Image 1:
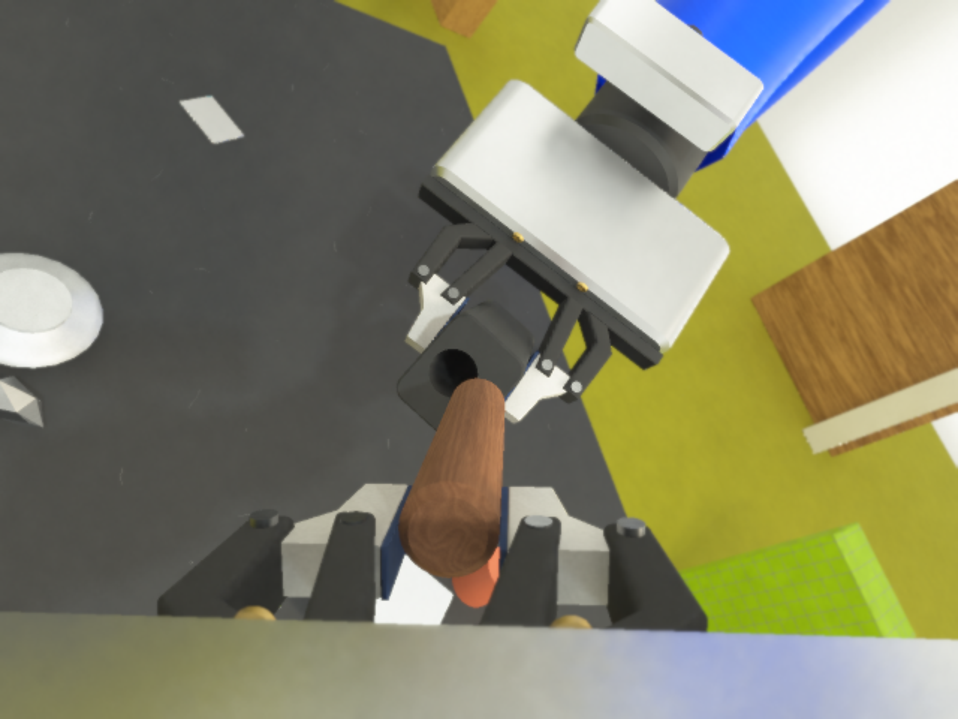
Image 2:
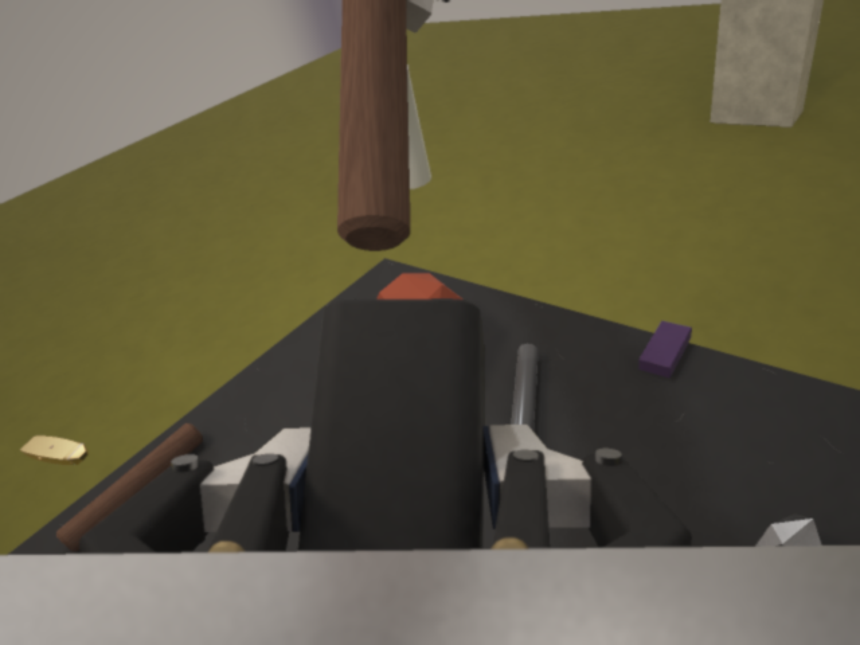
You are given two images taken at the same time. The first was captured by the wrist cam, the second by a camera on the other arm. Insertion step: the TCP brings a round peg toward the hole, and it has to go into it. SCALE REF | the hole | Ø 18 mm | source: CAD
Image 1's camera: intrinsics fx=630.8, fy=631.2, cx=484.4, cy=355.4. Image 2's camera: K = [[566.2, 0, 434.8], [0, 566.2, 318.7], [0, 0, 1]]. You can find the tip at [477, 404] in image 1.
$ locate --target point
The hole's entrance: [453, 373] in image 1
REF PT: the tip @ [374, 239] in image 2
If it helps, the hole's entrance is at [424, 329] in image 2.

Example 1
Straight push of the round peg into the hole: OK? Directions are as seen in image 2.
No. Tilt the round peg's rear end 4° to the right, pivoting on its tip. Shift the round peg 13.2 mm to the right and 0.8 mm further from the camera. Then slide it straight in.
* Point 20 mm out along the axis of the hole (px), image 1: [443, 383]
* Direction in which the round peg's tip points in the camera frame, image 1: [0.04, -0.15, 0.99]
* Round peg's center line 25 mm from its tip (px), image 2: [374, 150]
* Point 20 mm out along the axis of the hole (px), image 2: [428, 251]
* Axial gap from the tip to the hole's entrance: 21.8 mm
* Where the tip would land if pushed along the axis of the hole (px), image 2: [367, 324]
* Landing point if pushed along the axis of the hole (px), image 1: [485, 390]
